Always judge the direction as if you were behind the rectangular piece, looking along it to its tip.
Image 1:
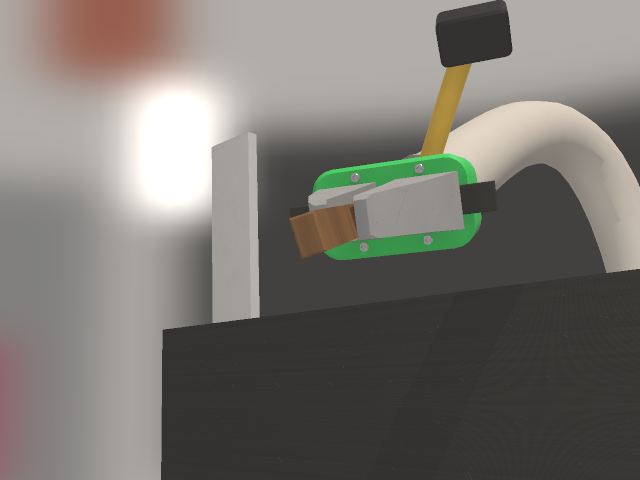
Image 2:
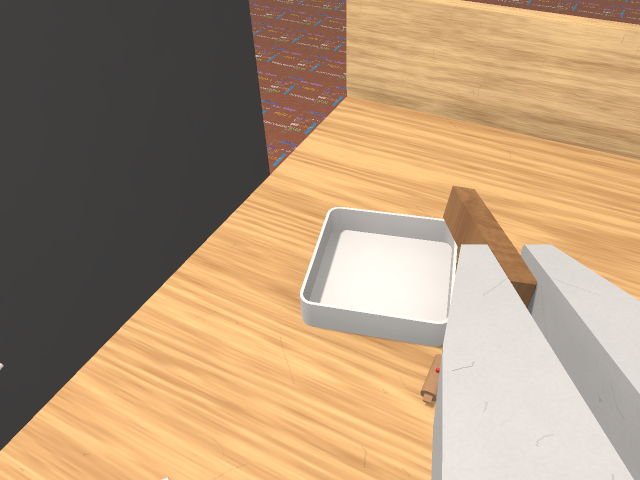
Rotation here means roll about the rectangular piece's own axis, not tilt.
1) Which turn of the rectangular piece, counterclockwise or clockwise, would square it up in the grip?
counterclockwise
